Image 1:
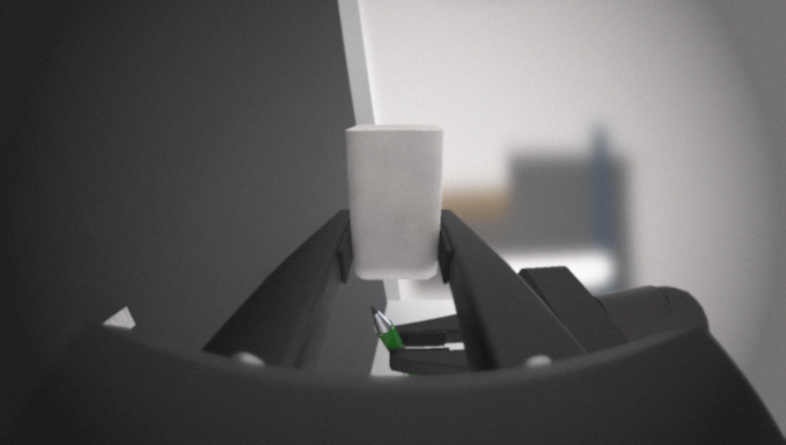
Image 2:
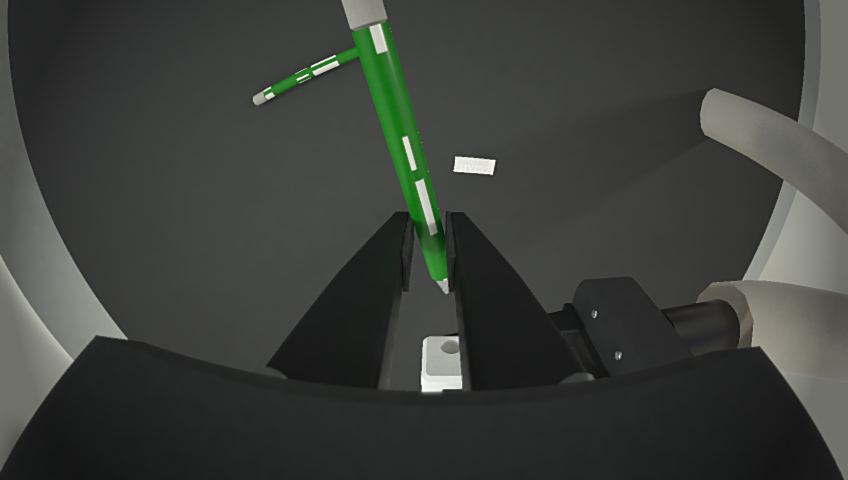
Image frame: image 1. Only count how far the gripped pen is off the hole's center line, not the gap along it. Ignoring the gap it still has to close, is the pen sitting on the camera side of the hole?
No
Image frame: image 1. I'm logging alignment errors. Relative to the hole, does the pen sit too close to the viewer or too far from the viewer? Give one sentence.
It sits too far from the viewer.
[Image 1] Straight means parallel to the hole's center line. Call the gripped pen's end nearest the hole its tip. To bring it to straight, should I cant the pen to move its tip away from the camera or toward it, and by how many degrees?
Tip away from the camera, 11°
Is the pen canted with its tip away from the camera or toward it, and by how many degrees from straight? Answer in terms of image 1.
Tip toward the camera, 11°
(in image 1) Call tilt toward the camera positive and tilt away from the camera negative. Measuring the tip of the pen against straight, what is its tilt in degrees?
+11°
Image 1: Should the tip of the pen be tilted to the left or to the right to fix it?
The tip should be tilted to the right.
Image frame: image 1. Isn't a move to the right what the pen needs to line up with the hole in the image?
Yes
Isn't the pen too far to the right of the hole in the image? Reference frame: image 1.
No
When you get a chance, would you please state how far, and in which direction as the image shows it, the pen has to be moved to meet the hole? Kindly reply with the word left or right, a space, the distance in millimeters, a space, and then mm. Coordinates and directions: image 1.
right 4.7 mm
